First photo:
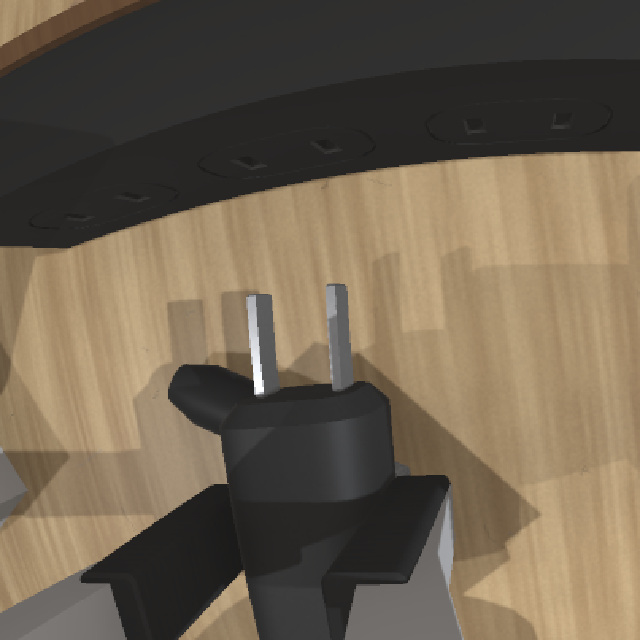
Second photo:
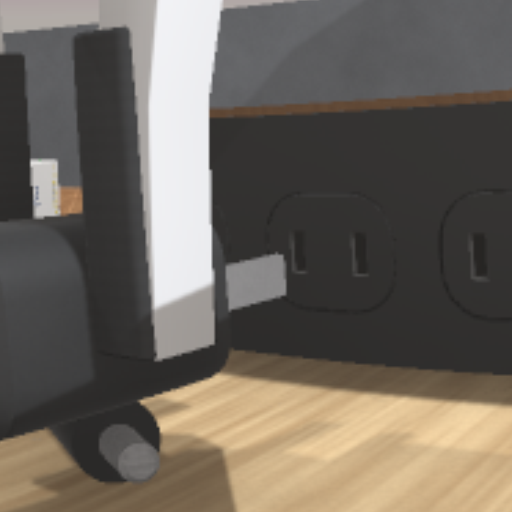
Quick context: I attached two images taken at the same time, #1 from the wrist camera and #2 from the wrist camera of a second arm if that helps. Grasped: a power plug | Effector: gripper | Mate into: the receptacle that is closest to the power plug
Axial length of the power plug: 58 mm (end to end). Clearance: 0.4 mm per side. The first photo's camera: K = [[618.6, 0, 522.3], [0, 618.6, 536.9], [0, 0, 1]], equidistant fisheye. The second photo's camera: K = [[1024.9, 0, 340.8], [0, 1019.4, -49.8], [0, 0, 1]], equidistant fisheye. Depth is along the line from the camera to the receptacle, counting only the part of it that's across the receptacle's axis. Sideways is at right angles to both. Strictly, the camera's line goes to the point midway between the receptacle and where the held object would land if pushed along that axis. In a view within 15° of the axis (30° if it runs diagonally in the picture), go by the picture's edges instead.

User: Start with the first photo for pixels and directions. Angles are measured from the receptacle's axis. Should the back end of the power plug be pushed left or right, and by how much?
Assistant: Right, 2°
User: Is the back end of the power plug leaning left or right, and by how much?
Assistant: Left, 2°
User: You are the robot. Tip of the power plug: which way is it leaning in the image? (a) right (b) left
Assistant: a
